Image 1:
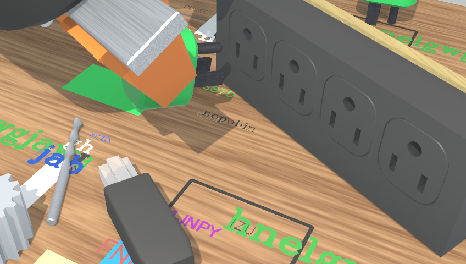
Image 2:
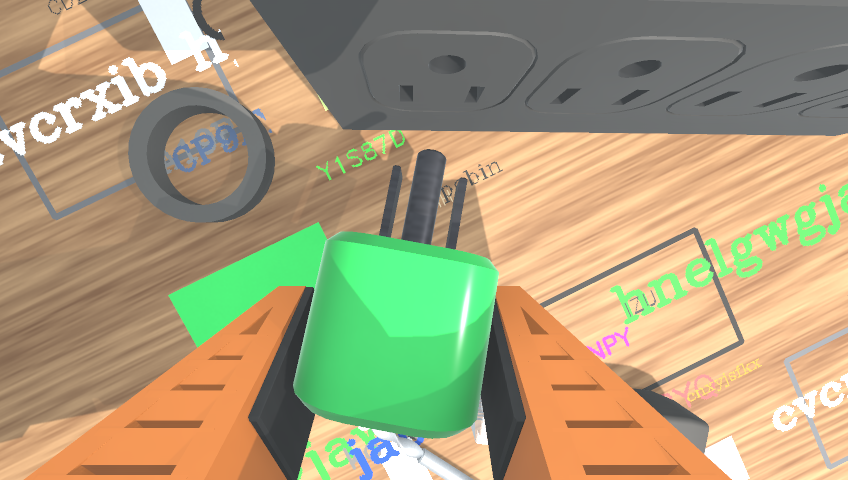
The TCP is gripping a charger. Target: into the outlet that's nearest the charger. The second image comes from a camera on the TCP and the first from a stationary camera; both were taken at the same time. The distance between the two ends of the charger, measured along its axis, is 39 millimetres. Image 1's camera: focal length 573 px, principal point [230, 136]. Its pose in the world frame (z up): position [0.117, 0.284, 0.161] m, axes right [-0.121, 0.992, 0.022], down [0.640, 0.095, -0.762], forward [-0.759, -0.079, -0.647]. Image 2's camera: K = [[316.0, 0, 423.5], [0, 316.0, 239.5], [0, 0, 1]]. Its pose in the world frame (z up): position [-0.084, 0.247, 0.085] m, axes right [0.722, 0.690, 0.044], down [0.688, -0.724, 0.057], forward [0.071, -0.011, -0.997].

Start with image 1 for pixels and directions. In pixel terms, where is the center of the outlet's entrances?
[246, 46]

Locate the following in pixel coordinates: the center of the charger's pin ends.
[218, 59]

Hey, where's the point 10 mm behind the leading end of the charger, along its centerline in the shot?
[197, 61]

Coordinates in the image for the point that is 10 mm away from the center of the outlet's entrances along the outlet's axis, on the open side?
[228, 53]

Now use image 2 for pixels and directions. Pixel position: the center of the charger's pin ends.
[431, 167]

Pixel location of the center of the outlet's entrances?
[443, 82]

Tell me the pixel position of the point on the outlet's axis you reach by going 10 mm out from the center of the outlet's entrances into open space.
[443, 142]

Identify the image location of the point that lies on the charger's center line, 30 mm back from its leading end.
[399, 334]

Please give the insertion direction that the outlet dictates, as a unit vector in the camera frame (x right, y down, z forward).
[0.00, -1.00, -0.06]

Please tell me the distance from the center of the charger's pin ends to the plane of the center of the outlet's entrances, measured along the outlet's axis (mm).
14 mm

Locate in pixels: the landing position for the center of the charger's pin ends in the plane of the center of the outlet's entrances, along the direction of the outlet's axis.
[431, 89]

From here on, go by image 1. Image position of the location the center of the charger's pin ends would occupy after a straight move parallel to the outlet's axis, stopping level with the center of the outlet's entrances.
[244, 50]

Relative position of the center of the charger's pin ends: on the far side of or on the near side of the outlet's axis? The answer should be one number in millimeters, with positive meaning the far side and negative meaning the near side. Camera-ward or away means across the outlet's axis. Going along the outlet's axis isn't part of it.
3

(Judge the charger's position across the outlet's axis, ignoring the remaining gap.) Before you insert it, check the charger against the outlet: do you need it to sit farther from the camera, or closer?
Closer

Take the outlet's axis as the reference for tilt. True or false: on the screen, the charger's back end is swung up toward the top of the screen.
True

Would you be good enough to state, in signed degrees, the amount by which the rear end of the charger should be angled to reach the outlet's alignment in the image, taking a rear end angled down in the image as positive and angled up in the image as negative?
+15°

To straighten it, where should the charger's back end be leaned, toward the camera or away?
It should be leaned toward the camera.

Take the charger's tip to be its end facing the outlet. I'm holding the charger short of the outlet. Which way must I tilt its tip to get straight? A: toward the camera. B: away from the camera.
B

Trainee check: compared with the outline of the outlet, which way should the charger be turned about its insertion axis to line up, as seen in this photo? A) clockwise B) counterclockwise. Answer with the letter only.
A

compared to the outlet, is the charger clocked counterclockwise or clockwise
counterclockwise

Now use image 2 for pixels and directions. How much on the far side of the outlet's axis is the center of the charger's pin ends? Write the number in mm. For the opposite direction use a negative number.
3

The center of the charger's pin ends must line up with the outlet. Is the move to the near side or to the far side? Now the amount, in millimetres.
Near side, 3 mm
